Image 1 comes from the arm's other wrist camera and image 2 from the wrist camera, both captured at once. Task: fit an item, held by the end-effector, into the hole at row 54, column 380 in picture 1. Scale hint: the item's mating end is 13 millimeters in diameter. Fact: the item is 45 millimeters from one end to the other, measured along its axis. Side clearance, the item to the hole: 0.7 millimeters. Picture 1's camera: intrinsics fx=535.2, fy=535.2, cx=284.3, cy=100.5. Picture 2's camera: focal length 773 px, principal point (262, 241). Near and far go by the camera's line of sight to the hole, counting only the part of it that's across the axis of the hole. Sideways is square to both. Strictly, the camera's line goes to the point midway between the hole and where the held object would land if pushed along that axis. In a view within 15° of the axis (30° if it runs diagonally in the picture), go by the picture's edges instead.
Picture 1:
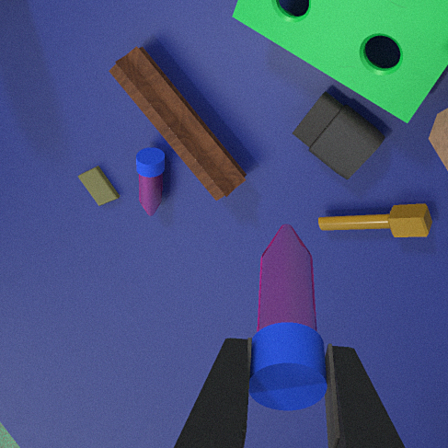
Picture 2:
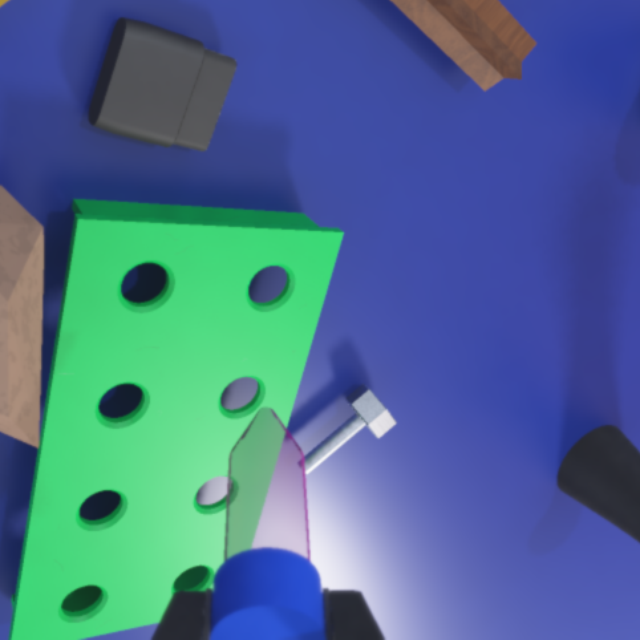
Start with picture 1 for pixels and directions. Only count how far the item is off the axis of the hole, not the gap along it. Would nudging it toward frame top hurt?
No
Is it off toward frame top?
No
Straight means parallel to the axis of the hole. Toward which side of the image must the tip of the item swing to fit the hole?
Right
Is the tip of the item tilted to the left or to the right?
The tip is tilted to the left.
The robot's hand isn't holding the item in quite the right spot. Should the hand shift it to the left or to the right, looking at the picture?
It should shift it to the right.
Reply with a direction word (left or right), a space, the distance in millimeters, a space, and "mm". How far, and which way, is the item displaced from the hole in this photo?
left 1 mm
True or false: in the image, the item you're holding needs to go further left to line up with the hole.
False
